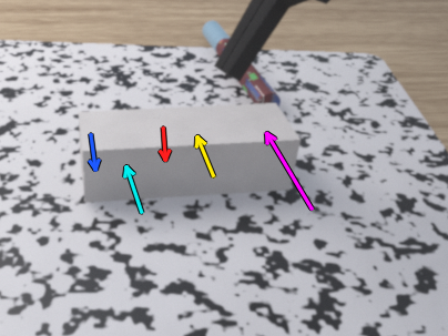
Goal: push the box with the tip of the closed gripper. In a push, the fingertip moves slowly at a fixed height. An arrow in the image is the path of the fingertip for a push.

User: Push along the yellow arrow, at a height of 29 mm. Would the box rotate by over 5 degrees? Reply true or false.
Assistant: true
